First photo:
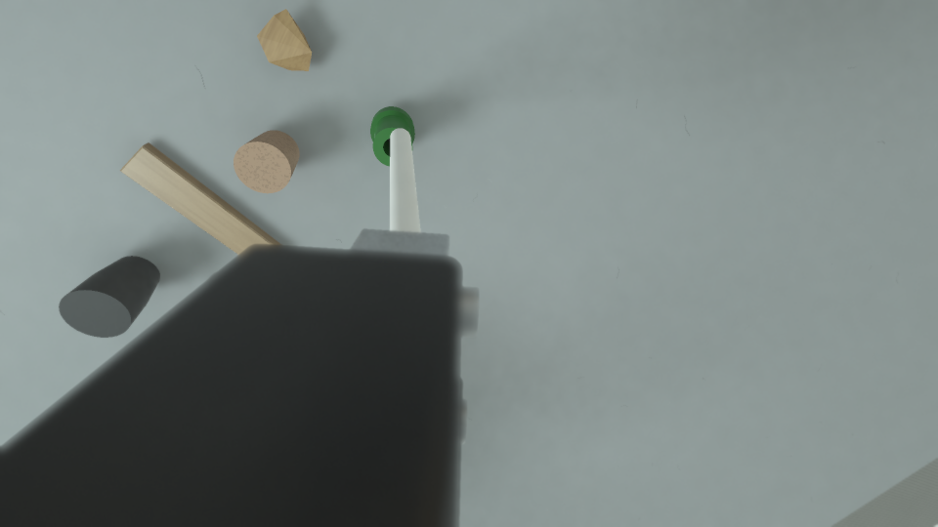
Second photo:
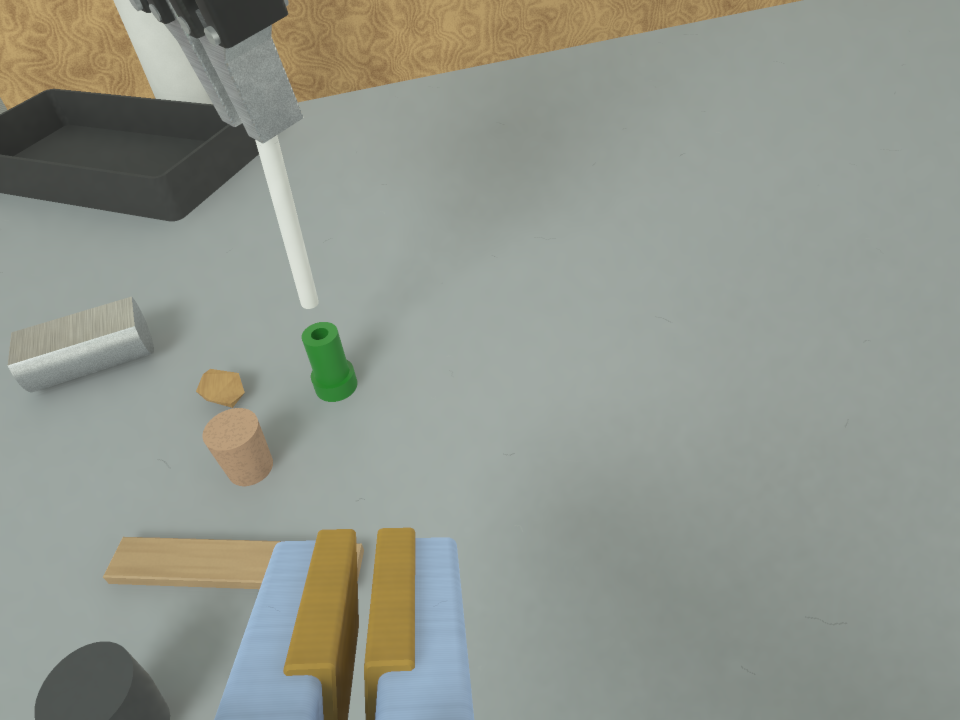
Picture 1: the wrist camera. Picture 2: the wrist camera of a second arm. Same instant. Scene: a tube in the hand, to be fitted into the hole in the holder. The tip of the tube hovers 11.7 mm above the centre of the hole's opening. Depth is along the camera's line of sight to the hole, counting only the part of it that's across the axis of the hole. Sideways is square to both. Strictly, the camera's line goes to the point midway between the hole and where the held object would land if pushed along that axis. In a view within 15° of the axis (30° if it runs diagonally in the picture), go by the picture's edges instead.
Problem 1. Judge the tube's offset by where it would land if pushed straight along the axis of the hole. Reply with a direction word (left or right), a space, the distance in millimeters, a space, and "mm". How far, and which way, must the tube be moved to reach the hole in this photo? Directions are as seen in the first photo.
left 3.3 mm
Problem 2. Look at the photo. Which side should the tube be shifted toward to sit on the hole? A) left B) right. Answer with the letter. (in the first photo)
A
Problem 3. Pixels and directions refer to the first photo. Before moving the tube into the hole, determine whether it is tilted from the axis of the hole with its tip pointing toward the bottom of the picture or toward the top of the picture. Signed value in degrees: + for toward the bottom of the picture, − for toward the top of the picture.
-6.0
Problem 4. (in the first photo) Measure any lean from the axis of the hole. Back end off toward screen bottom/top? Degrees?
Toward screen bottom, 6.0°
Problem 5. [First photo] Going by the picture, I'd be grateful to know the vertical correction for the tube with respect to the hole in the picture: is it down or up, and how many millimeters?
Down, 6.4 mm
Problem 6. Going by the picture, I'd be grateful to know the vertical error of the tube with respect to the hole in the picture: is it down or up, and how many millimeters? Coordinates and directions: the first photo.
Up, 6.4 mm
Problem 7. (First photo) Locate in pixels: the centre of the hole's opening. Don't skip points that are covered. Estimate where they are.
x=392, y=147
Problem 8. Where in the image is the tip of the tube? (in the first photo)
x=400, y=138
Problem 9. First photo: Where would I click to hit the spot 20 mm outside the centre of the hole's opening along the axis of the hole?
x=393, y=163
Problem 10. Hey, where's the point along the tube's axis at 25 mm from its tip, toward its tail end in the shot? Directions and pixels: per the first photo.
x=401, y=166
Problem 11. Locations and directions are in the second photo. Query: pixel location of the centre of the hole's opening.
x=319, y=333
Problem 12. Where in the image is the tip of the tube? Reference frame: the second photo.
x=309, y=302
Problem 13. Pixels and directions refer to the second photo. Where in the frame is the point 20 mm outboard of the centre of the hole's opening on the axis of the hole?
x=307, y=297
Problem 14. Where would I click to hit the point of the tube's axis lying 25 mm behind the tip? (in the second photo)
x=297, y=256
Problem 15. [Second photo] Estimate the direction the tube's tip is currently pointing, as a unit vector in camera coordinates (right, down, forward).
[0.00, 0.66, 0.75]
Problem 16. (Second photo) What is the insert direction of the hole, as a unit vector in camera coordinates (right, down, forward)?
[0.07, 0.71, 0.70]
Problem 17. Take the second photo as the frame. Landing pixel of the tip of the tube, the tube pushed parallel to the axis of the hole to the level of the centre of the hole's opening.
x=316, y=323
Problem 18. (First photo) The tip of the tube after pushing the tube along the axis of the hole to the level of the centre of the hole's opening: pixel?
x=400, y=130
